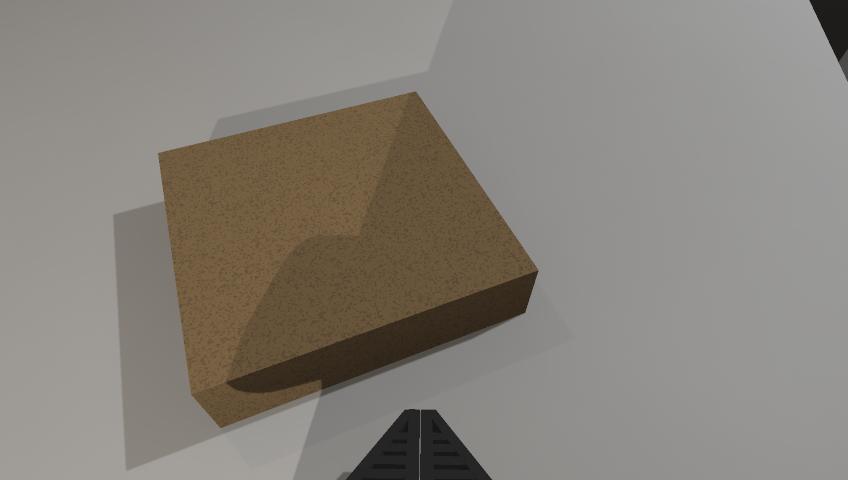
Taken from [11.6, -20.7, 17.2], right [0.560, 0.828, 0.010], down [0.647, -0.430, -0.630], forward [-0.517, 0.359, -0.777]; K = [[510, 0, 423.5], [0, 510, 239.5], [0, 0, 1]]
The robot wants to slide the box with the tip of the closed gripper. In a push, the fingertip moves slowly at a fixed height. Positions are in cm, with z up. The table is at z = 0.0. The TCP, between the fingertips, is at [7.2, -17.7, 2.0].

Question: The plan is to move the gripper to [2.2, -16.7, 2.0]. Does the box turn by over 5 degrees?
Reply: No

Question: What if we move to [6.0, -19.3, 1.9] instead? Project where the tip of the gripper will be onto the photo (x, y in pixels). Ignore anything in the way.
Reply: [350, 420]

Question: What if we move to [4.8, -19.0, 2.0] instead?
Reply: [341, 380]
